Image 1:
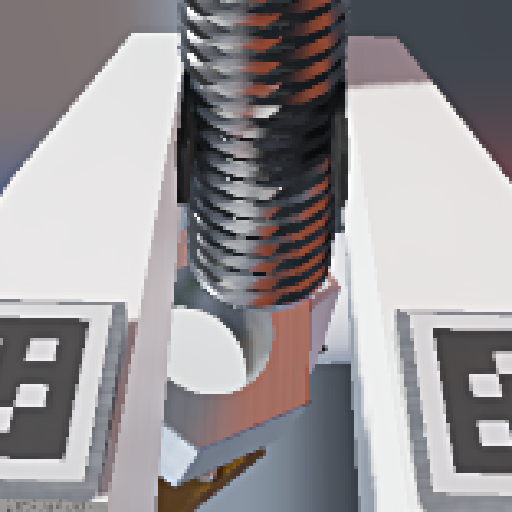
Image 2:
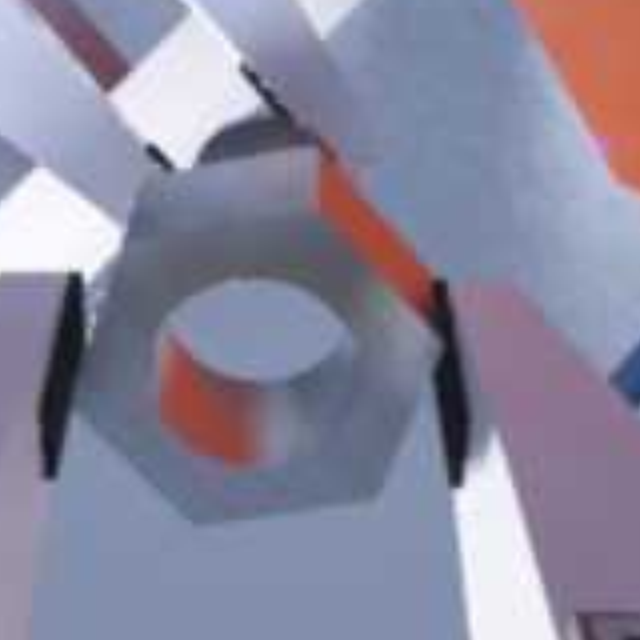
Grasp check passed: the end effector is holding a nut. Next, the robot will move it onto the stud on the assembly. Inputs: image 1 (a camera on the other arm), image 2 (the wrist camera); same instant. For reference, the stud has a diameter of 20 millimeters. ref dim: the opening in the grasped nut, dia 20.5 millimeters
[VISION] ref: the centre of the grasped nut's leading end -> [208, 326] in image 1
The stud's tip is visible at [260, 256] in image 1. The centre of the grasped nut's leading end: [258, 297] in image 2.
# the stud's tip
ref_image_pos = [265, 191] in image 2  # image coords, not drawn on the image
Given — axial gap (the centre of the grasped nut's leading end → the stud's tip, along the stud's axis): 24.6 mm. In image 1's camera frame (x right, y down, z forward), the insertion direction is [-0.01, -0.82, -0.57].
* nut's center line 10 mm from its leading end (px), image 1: [194, 351]
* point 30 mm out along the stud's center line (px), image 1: [258, 393]
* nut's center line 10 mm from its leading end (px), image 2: [256, 341]
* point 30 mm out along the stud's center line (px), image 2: [266, 198]
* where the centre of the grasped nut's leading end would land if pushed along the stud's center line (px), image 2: [259, 278]
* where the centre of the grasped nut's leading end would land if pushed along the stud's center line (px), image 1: [205, 213]

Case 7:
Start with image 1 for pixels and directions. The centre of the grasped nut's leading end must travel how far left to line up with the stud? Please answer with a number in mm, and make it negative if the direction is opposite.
-7.4

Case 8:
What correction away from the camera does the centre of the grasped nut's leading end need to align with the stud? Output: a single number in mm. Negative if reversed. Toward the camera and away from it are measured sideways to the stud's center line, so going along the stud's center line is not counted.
-7.9

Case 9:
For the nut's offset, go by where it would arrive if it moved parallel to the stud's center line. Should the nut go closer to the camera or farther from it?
Closer

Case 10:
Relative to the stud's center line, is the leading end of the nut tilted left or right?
right

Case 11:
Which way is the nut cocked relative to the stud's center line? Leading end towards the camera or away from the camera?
towards
